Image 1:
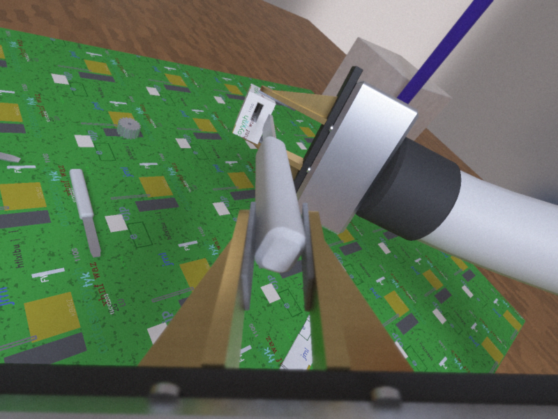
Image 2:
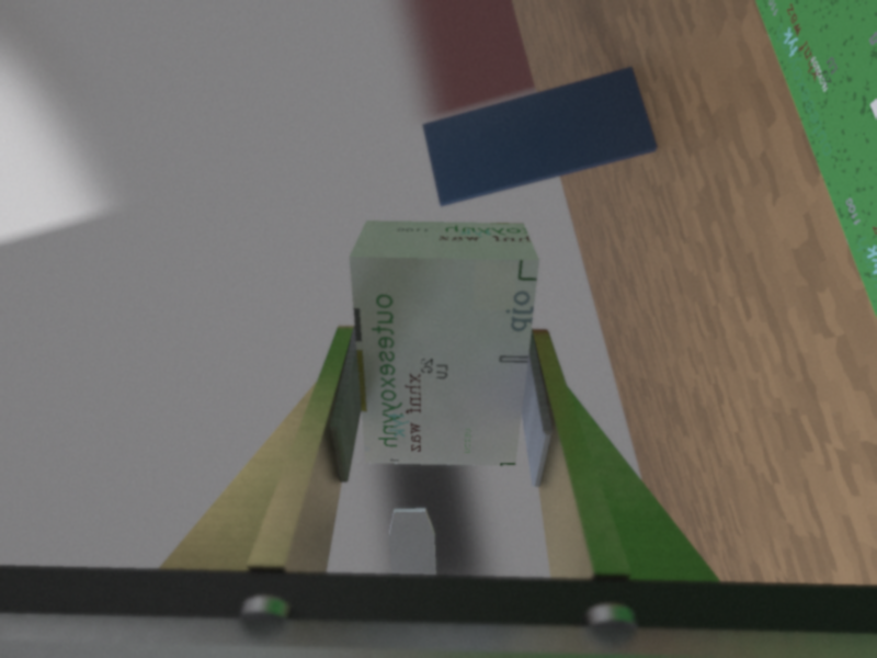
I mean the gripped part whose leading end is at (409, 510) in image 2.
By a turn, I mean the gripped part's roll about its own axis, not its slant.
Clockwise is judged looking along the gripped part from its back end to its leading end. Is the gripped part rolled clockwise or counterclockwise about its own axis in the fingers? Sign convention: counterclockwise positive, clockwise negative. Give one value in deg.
-26
